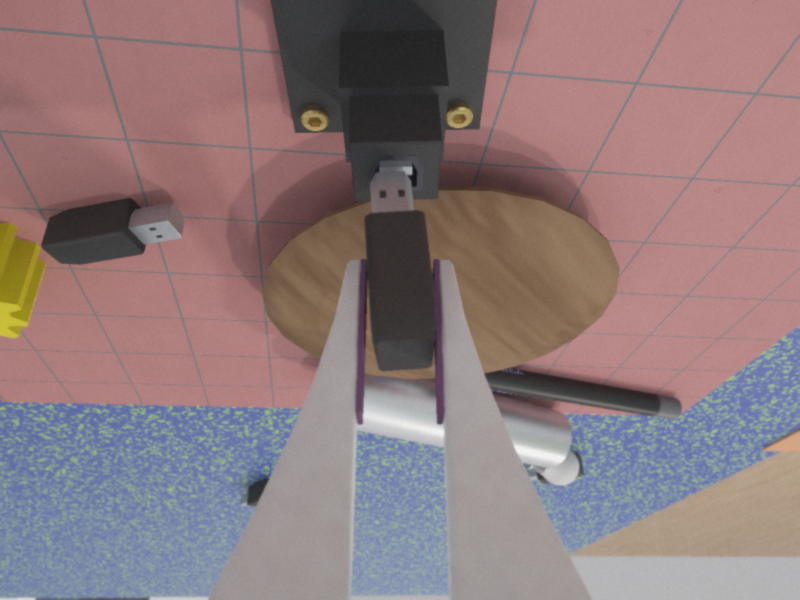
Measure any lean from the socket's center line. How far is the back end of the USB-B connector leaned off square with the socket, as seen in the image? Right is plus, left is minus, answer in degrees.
3°
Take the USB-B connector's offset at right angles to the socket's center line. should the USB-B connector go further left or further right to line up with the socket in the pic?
further right
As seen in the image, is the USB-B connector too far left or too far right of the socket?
Too far left
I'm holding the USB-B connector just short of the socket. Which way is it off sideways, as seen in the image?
Left.
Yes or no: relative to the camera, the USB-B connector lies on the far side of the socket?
Yes
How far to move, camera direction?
1.4 mm toward the camera.
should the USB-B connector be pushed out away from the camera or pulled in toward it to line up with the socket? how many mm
pulled in toward the camera, 1.4 mm
